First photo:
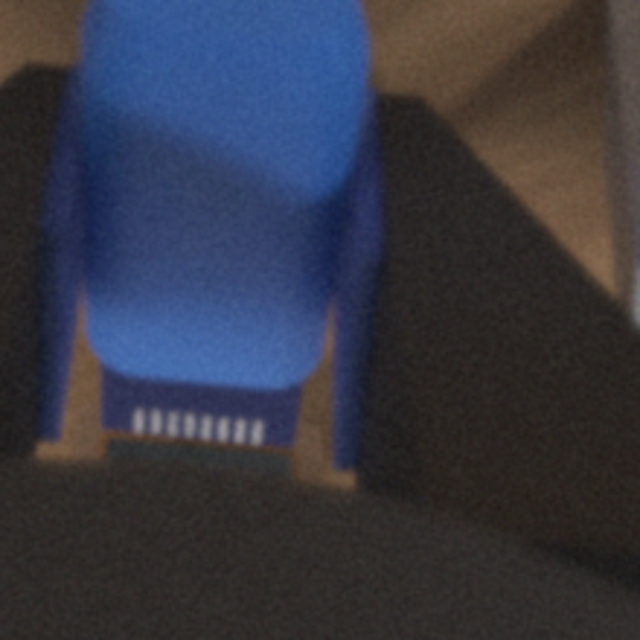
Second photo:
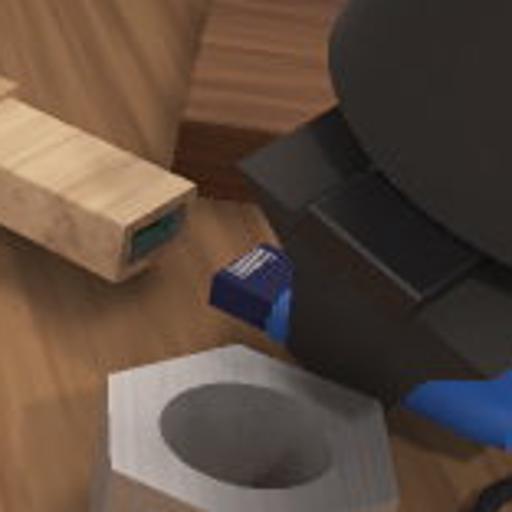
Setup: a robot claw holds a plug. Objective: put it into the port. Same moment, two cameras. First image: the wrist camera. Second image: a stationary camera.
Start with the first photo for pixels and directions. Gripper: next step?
It's lined up and straight, so push it straight in.
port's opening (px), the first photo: [195, 488]
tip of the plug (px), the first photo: [199, 399]
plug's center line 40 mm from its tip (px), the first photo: [221, 97]
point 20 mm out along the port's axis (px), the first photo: [204, 371]
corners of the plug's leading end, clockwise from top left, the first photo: [108, 350], [297, 368], [294, 449], [100, 430]
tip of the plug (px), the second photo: [235, 272]
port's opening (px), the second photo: [156, 234]
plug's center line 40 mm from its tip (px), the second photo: [459, 382]
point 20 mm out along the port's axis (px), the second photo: [258, 284]
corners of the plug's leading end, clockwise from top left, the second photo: [212, 273], [264, 241], [258, 271], [206, 304]
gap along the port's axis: 15.5 mm
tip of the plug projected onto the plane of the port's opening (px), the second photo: [157, 233]
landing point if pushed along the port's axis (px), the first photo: [193, 488]
